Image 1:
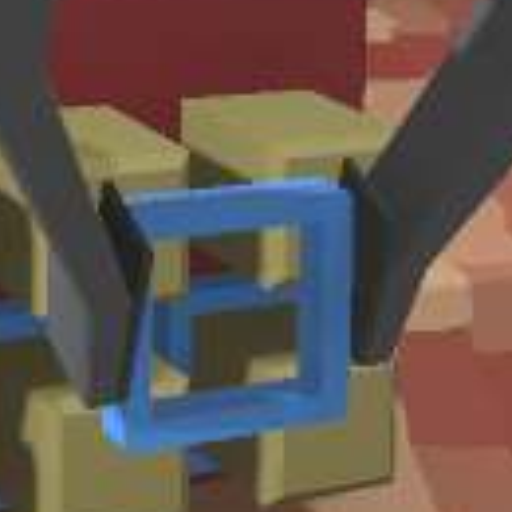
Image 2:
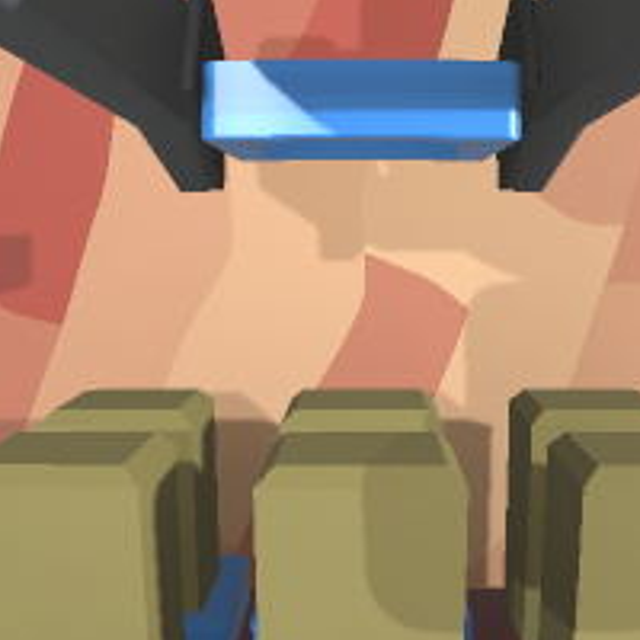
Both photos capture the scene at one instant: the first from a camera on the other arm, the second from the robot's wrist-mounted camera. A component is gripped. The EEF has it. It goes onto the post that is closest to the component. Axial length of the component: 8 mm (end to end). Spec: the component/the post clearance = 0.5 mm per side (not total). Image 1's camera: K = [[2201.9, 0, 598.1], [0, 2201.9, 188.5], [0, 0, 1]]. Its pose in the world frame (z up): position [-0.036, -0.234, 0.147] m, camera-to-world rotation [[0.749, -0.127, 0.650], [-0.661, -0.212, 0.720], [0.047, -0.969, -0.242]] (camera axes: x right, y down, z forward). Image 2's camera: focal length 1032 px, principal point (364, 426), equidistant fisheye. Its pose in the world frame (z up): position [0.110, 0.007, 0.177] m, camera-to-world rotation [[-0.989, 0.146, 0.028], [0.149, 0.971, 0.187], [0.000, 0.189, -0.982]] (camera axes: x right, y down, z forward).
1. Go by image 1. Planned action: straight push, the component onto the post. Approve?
Yes. It's lined up and straight, so push it straight on.
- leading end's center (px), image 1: (215, 303)
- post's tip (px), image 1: (120, 237)
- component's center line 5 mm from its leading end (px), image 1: (231, 314)
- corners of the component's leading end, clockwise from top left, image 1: (99, 198), (327, 176), (322, 400), (100, 435)
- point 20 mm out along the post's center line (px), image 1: (175, 274)
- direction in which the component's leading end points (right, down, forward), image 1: [-0.54, -0.23, 0.81]
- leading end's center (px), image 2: (361, 150)
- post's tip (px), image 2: (361, 447)
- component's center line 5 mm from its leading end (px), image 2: (361, 105)
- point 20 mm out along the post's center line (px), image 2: (361, 269)
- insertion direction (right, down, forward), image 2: [0.00, 0.98, 0.19]
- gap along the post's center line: 33.2 mm
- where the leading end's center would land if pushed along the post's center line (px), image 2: (361, 447)
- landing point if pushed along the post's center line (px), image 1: (120, 239)
